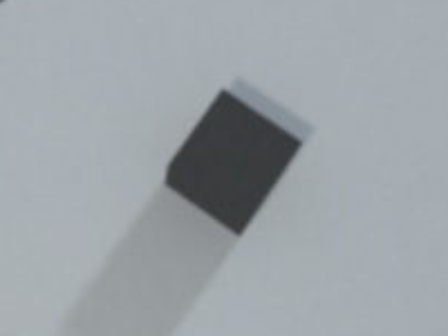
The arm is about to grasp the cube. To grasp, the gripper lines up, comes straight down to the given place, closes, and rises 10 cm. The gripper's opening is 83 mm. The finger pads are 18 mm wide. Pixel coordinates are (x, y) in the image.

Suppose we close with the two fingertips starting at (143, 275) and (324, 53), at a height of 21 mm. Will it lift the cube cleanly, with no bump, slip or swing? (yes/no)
yes
